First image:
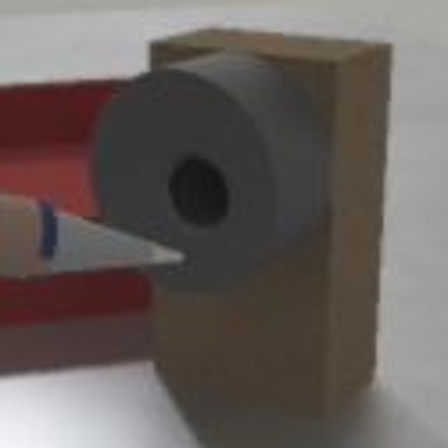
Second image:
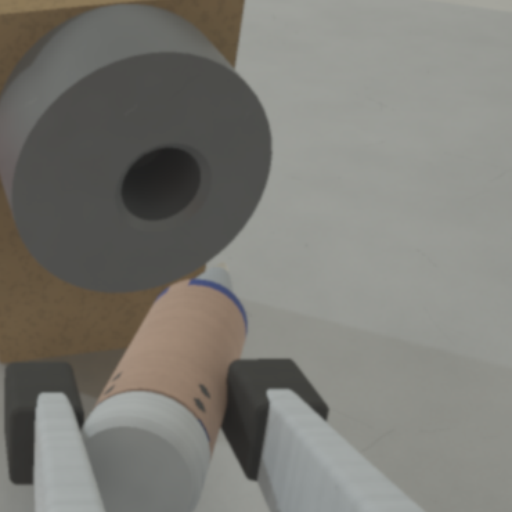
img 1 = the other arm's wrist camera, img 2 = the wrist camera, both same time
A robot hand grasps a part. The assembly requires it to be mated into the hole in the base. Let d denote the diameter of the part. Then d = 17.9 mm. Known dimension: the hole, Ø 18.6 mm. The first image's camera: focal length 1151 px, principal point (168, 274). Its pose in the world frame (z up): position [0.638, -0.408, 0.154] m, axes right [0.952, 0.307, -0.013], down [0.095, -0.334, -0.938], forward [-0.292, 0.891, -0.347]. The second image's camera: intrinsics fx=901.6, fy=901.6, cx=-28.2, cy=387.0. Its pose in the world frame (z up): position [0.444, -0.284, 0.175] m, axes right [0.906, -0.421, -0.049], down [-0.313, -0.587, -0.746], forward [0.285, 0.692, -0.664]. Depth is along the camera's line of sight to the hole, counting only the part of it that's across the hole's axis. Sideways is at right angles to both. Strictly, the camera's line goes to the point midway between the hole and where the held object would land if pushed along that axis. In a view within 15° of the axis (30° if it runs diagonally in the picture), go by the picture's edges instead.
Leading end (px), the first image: (181, 257)
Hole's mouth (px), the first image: (194, 194)
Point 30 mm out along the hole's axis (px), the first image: (123, 225)
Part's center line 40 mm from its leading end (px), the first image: (30, 238)
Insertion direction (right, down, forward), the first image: [0.58, -0.29, 0.76]
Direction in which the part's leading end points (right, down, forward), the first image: [0.87, 0.10, 0.49]
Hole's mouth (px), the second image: (163, 189)
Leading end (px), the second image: (222, 266)
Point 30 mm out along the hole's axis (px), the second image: (206, 262)
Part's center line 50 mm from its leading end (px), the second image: (186, 350)
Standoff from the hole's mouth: 18.6 mm
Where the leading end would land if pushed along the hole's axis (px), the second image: (196, 222)
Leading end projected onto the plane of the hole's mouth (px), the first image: (222, 237)

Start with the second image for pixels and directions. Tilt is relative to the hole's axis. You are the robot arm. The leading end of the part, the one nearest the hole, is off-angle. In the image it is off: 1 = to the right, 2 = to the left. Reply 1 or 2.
1

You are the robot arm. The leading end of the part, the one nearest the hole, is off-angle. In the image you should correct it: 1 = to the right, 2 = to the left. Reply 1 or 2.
2

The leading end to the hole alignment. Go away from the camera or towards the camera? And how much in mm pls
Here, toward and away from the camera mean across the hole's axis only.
Towards, 12.9 mm

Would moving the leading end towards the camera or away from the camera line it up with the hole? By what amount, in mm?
Towards, 12.9 mm

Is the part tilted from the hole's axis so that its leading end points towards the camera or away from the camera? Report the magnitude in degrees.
Away, 29°

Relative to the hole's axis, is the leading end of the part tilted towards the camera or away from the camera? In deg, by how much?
Away, 29°

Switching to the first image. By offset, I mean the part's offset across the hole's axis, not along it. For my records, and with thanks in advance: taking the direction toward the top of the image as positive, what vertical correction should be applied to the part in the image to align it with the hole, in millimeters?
+12.9 mm

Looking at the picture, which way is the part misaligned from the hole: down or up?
Down
